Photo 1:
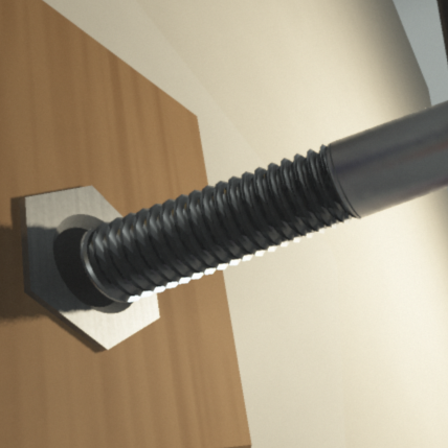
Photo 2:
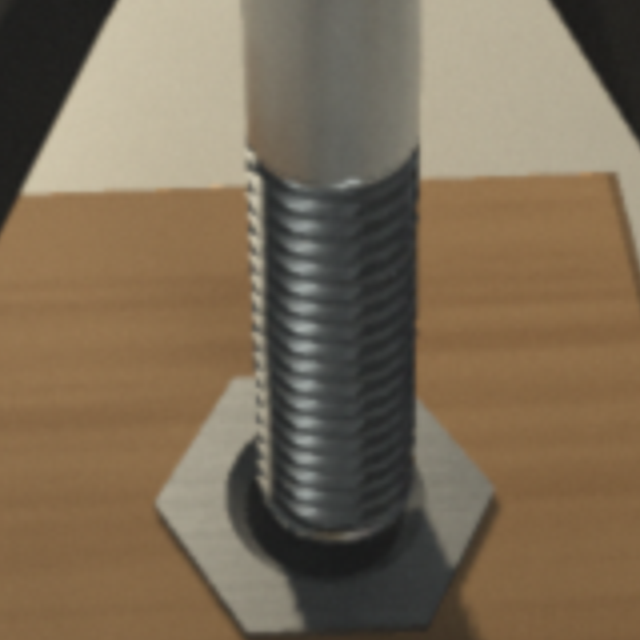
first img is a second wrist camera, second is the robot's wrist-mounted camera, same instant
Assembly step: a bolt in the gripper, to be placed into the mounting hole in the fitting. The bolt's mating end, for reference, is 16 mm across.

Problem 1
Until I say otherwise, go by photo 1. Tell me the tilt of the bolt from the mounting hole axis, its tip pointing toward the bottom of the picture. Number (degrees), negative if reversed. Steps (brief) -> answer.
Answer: Tip at (110, 265)
50 mm back along its center line: (357, 176)
If it were straight, that would be at (355, 180)
The difference has a component of 2.5 px toward the top of the picture
At about 5.34 px/mm, that's 2.5 / 5.34 = 0.5 mm
Its rear end leans asin(0.5 / 50) = 1° that way, so its tip points toward the bottom of the picture
So: +1
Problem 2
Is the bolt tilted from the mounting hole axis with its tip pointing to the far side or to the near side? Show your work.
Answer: If it were straight, the bolt would be seen about 55° from end-on
It's seen about 57° from end-on
Its rear end leans 57 - 55 = 2° to the far side, so its tip points to the near side
So: Near side
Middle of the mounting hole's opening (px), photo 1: (99, 263)
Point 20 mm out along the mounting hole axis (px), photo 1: (196, 229)
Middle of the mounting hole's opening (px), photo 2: (325, 495)
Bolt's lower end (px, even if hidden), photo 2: (336, 480)
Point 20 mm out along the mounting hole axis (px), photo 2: (329, 363)
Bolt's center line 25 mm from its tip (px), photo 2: (334, 305)
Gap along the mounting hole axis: 2.2 mm
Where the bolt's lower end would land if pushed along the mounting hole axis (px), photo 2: (336, 494)
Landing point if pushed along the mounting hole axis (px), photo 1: (100, 269)
